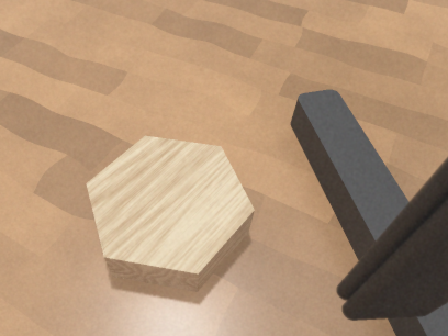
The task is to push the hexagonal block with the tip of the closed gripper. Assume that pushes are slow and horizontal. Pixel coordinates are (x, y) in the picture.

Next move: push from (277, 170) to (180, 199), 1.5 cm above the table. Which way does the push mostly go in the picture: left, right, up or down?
left

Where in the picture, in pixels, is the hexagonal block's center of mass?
(169, 208)

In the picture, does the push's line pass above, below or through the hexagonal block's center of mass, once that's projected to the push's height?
Through it

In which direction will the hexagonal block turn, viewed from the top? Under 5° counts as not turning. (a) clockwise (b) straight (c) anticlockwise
b
